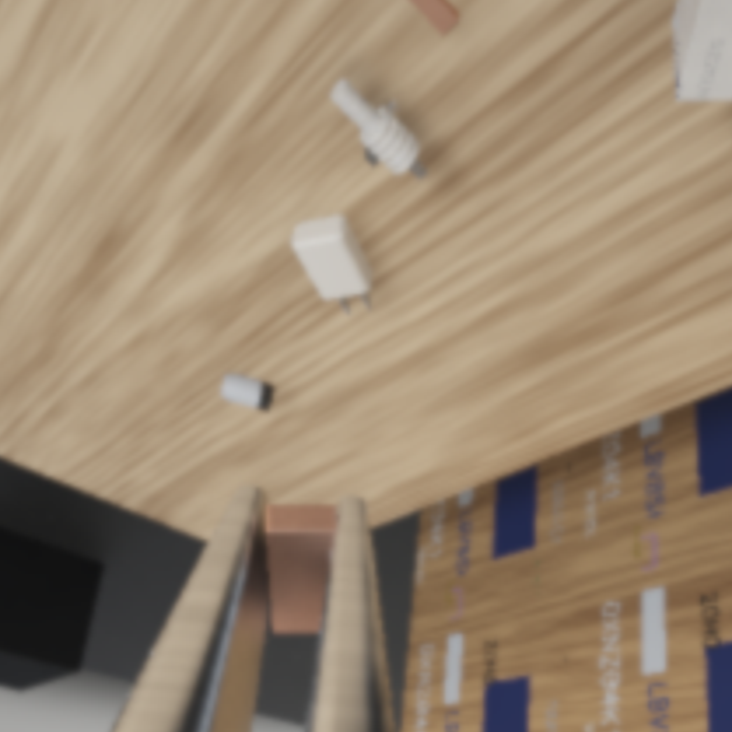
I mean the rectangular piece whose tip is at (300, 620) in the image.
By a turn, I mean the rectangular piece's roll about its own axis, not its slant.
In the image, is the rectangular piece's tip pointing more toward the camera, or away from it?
away
